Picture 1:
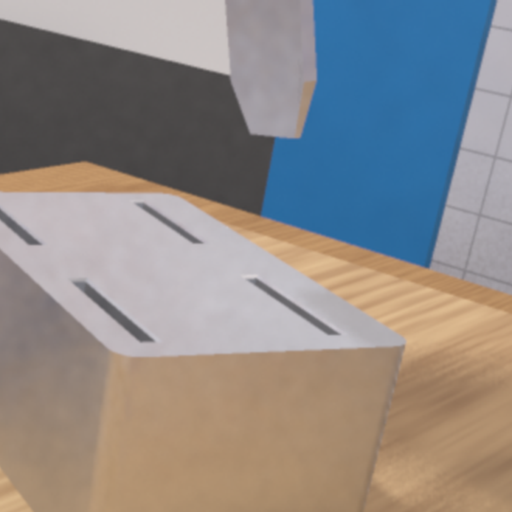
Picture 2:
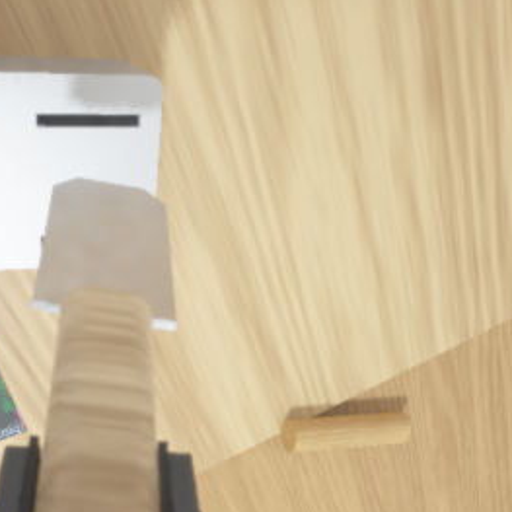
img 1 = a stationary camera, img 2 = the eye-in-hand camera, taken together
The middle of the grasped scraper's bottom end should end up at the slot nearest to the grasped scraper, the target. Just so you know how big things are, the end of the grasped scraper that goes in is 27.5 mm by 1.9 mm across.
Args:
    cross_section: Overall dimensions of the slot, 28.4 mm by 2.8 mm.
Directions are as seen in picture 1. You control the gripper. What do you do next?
Swing the grasped scraper's tail end 15 degrees right and 5 degrees to the near side, pivoting on its leading end. Turn it 7 degrees counterclockwise, as seen from its tail end. Shift the grasped scraper 0.008 m right and 0.006 m to the far side. Then guide it straight in.

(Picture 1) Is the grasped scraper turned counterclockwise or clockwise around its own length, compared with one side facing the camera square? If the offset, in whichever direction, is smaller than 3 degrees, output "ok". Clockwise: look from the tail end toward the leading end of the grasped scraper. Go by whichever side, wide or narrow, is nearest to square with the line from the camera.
counterclockwise

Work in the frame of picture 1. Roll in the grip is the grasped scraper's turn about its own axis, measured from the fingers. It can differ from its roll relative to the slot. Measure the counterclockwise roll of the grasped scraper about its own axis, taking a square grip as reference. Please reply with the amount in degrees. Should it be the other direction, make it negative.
-7
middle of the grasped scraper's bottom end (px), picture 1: (274, 135)
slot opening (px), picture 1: (291, 303)
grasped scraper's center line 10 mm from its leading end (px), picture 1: (270, 66)
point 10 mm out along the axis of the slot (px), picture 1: (303, 244)
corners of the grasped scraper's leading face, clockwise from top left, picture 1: (250, 133), (256, 132), (300, 137), (294, 138)
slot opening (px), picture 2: (89, 120)
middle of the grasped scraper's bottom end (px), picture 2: (110, 184)
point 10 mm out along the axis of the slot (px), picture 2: (95, 128)
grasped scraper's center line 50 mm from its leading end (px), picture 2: (105, 295)
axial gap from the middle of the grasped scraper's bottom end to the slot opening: 0.027 m
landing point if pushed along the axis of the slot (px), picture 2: (91, 158)
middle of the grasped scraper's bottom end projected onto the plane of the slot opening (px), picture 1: (243, 306)
